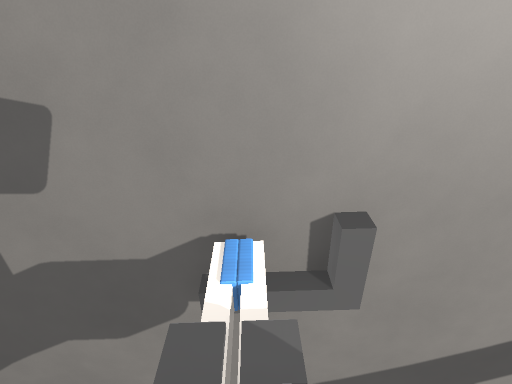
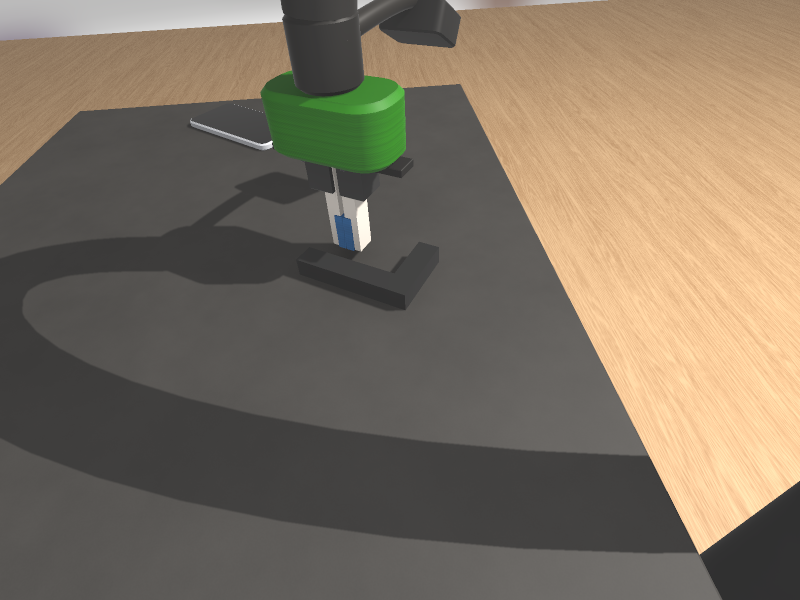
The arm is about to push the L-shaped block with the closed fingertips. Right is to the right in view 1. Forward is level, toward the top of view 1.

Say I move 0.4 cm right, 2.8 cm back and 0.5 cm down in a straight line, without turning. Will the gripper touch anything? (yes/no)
yes
